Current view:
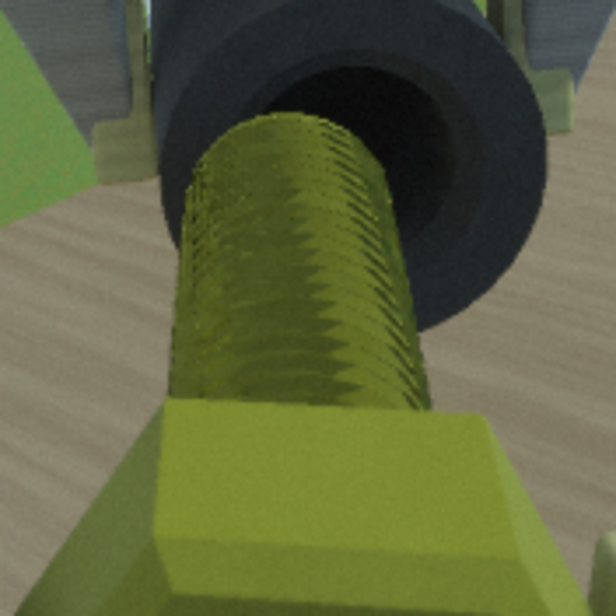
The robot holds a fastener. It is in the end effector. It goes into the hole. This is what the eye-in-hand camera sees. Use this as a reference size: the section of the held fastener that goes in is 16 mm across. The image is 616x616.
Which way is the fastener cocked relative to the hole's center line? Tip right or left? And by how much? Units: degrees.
Right, 3.8°
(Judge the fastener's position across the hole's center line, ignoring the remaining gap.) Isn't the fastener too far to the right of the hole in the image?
No
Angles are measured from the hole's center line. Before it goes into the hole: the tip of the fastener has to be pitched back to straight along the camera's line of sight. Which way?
Toward the lens
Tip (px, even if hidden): (285, 205)
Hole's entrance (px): (351, 175)
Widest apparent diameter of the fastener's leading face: 189 px
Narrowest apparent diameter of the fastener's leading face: 172 px
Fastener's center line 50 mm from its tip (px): (303, 548)
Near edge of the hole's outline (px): (323, 79)
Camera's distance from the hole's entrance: 14.6 cm
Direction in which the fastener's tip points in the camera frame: [0.15, -0.38, 0.91]
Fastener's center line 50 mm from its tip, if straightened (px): (372, 554)
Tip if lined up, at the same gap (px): (356, 187)
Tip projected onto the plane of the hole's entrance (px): (282, 193)
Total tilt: 4.1°
